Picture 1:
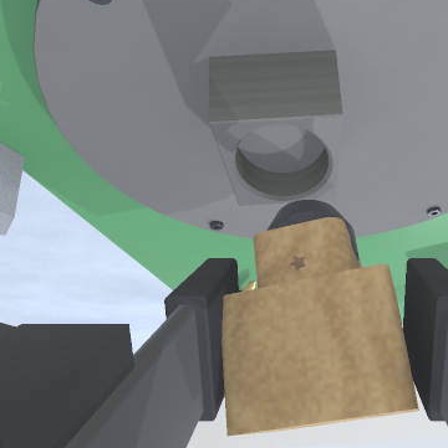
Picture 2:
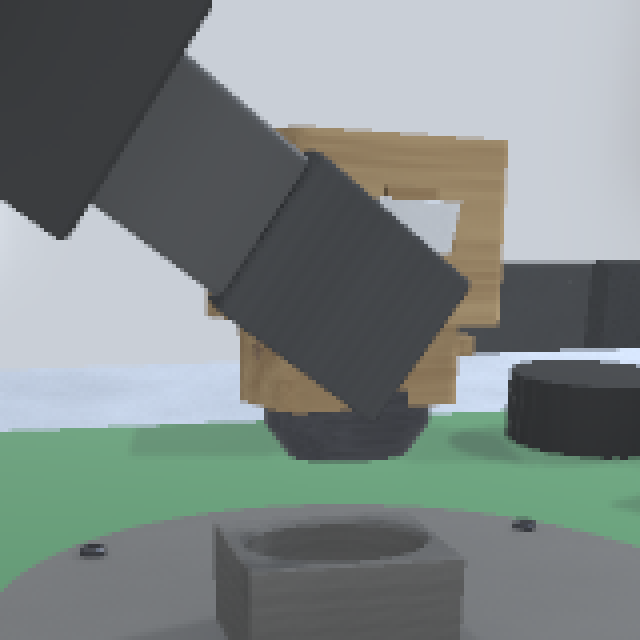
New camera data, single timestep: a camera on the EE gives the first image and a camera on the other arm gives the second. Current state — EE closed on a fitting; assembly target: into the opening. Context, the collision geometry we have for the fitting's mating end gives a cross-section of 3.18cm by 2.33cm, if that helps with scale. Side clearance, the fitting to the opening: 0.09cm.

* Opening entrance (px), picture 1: (282, 168)
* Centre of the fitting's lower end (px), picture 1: (308, 220)
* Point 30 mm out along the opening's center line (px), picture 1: (288, 271)
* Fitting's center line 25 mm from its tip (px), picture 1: (320, 309)
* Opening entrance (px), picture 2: (335, 538)
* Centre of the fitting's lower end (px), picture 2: (348, 453)
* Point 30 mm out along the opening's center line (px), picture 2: (339, 371)
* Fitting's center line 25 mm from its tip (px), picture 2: (349, 310)
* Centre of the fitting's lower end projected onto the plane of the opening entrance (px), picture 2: (346, 528)
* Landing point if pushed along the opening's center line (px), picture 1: (305, 174)
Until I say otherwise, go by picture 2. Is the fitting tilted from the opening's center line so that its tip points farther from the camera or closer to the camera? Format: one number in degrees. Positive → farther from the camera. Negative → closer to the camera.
-3.4
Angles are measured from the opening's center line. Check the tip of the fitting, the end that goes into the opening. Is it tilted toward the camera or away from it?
Toward the camera
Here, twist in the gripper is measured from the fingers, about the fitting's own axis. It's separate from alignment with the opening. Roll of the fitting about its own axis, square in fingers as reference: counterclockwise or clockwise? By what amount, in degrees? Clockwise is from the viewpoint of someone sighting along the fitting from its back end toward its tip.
12.6° counterclockwise
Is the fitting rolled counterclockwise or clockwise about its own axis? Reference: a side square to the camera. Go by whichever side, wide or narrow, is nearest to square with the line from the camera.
Counterclockwise
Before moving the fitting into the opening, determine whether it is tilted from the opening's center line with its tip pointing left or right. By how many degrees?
1.0° right
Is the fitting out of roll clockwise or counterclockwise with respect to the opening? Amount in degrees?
12.8° counterclockwise
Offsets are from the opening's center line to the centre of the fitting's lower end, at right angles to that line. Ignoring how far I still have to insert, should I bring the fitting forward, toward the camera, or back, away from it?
I should bring it forward.
